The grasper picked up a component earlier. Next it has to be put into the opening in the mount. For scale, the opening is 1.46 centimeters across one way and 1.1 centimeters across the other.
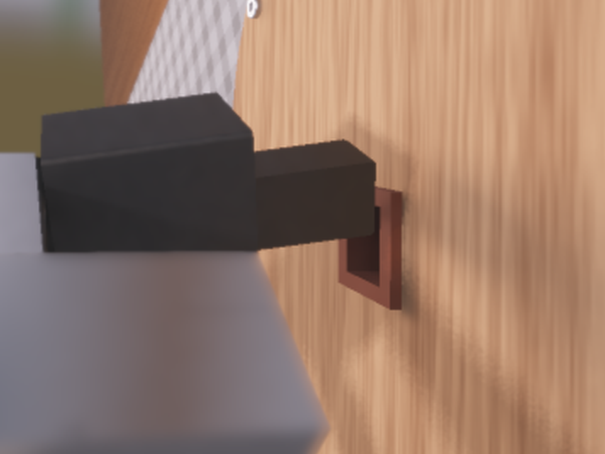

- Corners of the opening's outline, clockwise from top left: (346,197), (380,206), (379,287), (346,271)
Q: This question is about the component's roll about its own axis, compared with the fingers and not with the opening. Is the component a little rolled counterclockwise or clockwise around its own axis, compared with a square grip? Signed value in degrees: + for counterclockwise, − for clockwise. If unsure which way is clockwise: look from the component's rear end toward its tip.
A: 17
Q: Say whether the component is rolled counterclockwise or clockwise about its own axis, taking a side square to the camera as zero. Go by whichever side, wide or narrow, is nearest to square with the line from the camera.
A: Clockwise
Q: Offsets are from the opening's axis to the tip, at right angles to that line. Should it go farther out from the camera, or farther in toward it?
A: Farther out from the camera, 9 mm.
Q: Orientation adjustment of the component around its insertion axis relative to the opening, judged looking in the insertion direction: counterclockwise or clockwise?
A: counterclockwise
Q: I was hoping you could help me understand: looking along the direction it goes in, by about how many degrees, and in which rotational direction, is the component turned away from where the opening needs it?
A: 18° clockwise
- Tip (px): (360,185)
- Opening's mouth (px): (362,240)
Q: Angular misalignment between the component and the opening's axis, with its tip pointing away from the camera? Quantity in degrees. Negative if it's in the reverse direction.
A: -7
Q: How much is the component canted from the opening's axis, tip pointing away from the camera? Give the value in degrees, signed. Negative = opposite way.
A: -7
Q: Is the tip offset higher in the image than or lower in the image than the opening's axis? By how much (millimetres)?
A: Higher, 10 mm
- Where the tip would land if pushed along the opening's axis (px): (385,185)
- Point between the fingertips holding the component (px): (12,218)
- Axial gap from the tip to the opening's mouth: 5 mm
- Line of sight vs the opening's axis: 59°
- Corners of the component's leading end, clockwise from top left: (348,140), (376,162), (374,232), (347,205)
